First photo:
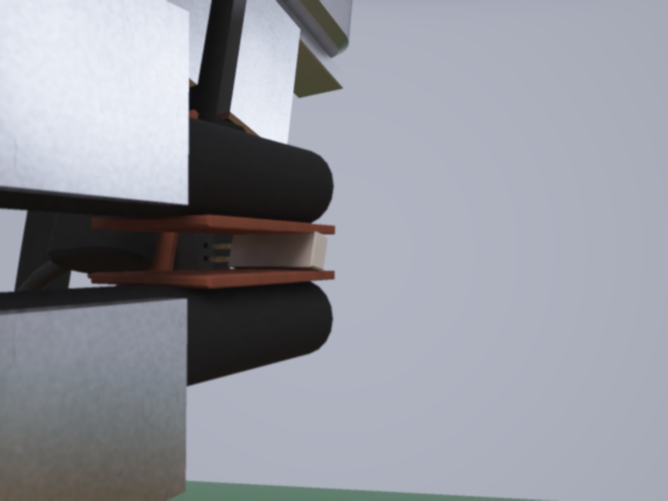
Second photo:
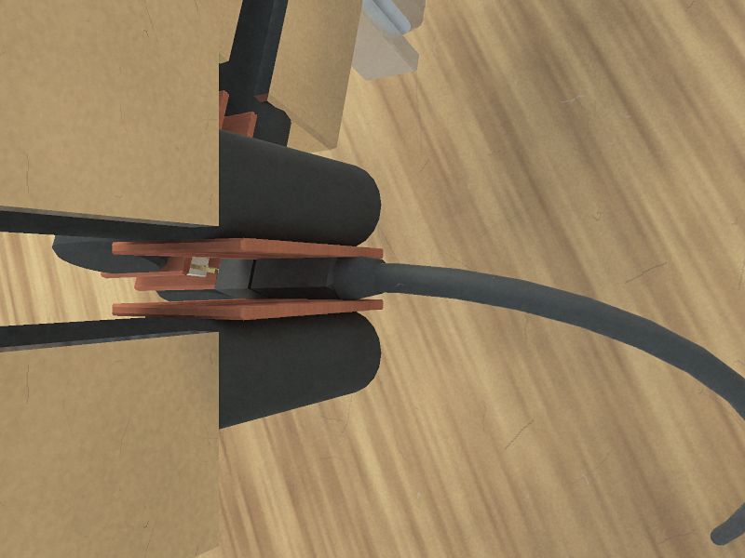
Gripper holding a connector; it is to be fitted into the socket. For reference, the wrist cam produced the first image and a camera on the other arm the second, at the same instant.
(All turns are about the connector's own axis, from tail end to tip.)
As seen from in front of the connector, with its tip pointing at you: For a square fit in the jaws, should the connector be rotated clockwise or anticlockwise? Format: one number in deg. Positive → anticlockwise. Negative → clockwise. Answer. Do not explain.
-13.3
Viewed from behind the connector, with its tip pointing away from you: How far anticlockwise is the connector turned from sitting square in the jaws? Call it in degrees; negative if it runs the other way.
-13.3
